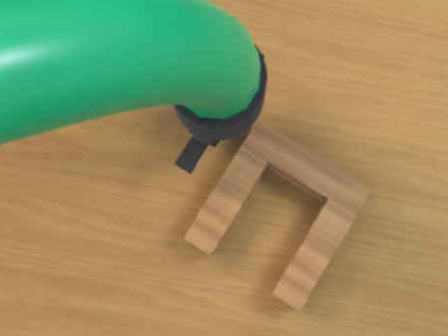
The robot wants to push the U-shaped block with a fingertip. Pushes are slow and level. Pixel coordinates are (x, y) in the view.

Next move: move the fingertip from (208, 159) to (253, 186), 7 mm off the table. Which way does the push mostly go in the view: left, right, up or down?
right

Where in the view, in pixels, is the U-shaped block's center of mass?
(282, 205)

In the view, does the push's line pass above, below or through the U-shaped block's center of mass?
Through it

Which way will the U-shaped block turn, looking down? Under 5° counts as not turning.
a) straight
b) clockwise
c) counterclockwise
a
